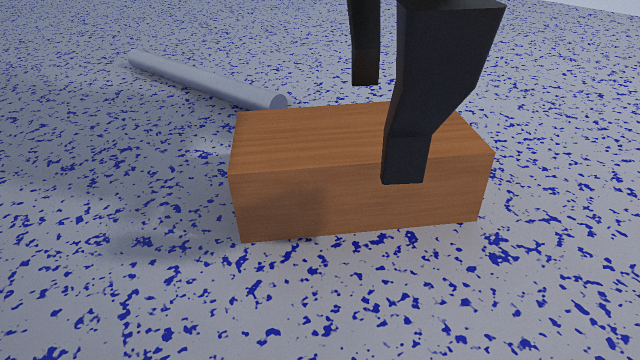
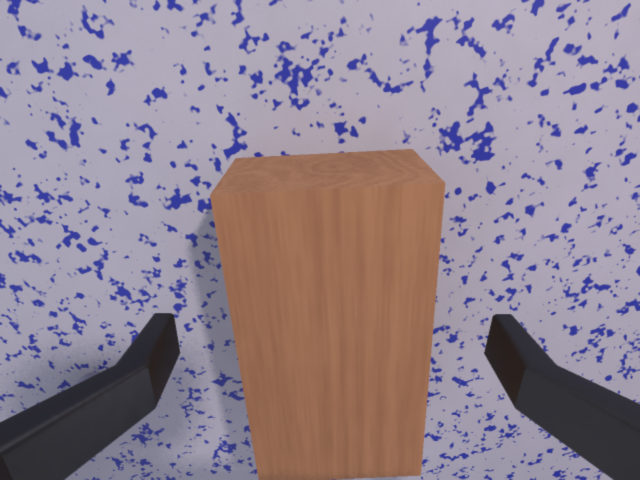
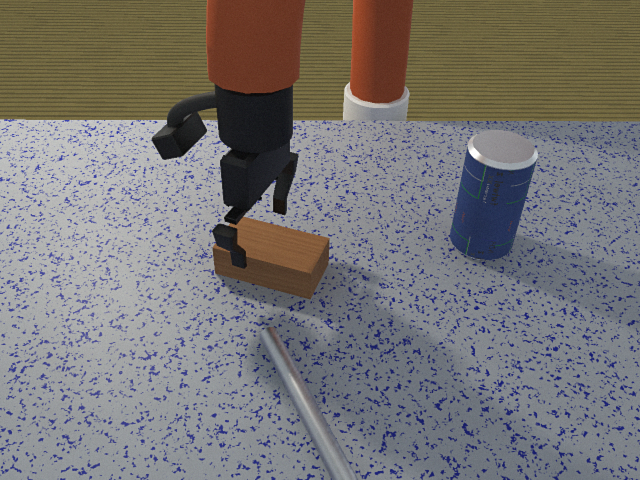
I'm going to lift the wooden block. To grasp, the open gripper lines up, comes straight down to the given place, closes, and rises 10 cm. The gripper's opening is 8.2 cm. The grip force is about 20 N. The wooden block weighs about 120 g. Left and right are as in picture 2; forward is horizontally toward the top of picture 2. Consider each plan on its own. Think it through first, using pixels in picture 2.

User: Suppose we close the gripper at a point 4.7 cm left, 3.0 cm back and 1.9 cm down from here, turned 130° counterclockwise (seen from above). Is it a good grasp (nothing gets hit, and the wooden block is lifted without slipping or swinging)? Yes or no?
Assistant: Open fingertips: [88, 290] and [270, 436]
Their height above the table: 1.9 cm
Way in: a finger hits the wooden block at [290, 475].
Answer: No

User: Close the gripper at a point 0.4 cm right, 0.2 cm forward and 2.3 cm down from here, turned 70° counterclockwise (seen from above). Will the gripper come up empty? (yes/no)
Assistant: Open fingertips: [298, 377] and [398, 161]
Their height above the table: 1.5 cm
Way in: a finger hits the wooden block at [274, 419].
Answer: yes
